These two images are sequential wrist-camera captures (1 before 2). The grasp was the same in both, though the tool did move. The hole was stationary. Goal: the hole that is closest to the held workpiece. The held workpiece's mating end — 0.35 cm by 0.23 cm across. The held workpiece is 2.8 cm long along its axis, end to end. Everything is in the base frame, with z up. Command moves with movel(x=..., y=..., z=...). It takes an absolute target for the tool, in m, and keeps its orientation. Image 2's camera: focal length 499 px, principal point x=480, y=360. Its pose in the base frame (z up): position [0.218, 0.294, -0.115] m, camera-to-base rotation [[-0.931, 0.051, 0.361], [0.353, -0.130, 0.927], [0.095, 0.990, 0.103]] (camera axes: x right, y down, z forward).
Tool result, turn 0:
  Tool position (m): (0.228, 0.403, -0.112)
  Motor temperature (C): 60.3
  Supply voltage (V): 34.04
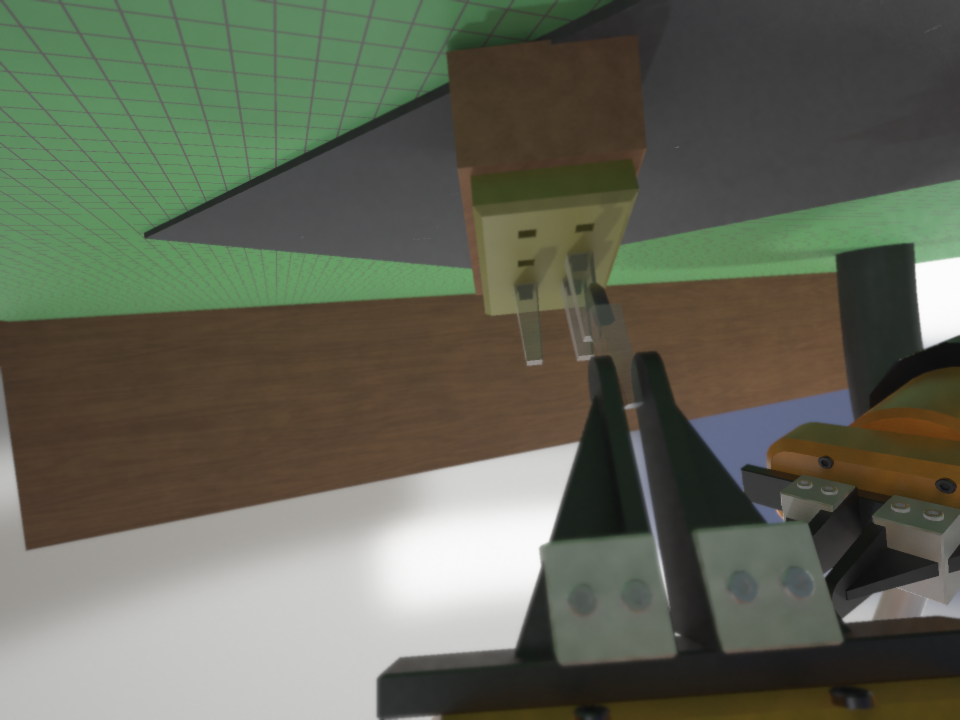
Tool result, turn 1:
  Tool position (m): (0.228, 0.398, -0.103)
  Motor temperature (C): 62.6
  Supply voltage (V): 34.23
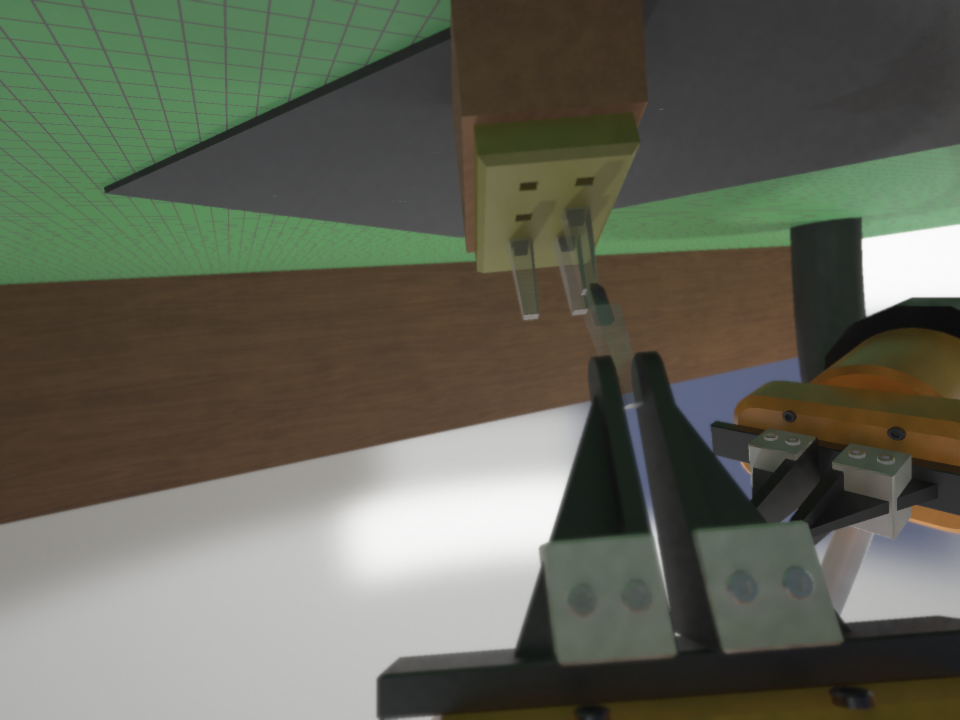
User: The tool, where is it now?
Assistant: (0.228, 0.398, -0.103)
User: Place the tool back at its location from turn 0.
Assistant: movel(x=0.228, y=0.403, z=-0.112)
